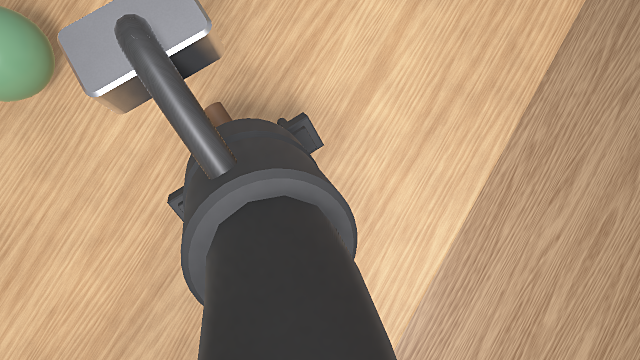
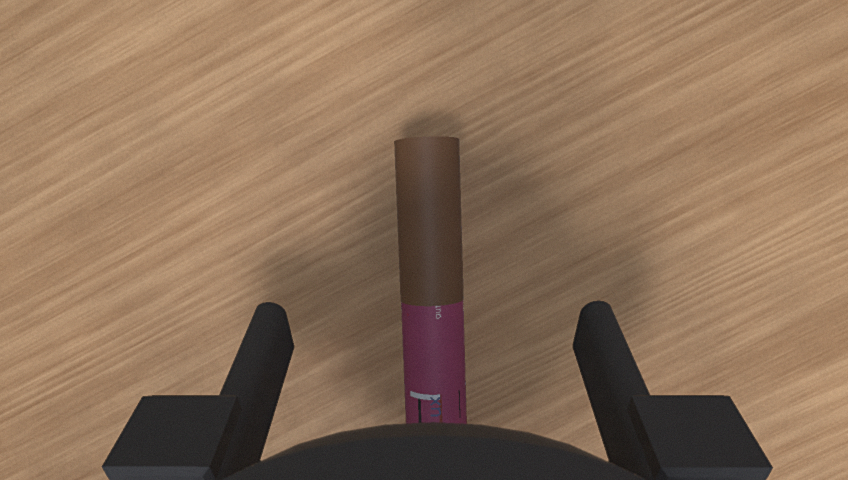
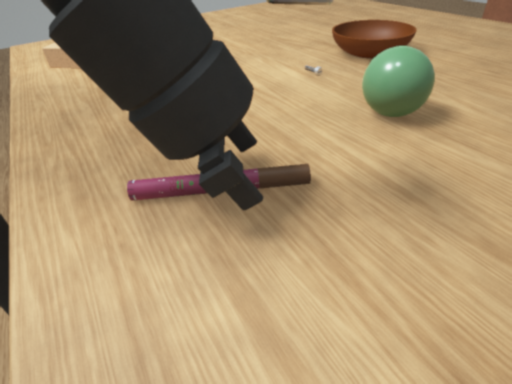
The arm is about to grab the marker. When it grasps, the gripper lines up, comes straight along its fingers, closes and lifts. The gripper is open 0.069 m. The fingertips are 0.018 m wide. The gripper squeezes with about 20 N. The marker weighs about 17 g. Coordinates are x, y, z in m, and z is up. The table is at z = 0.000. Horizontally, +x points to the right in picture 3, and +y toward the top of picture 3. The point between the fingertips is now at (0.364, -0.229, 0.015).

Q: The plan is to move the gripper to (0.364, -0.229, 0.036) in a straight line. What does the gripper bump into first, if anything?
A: Nothing
